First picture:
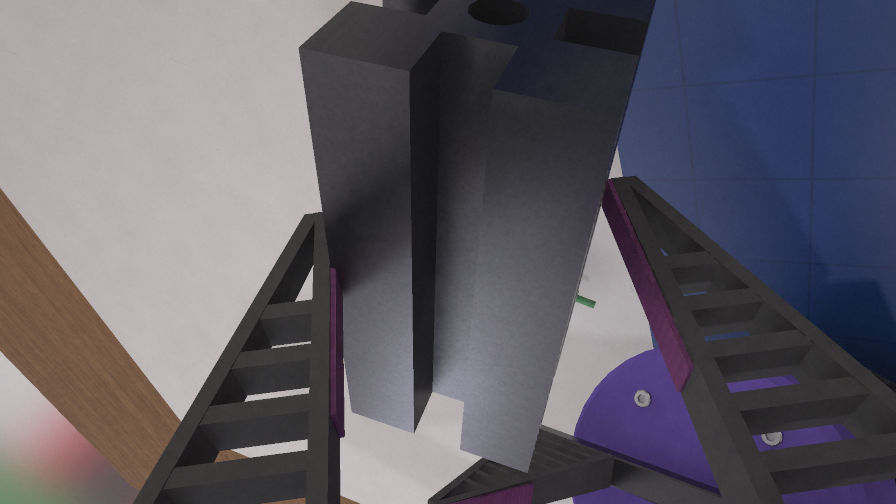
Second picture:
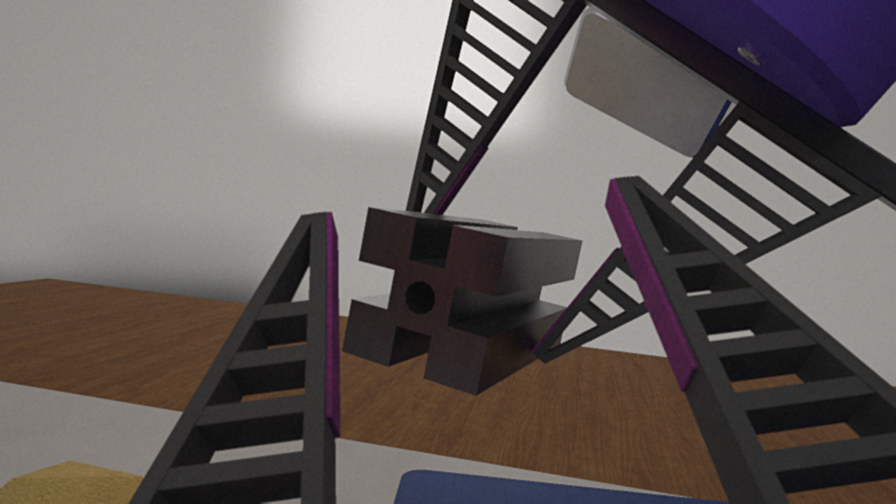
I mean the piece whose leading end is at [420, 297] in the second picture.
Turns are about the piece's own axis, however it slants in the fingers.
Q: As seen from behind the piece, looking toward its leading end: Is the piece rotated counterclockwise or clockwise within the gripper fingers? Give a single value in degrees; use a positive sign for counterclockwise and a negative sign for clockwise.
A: -27

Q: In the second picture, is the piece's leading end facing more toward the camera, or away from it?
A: toward
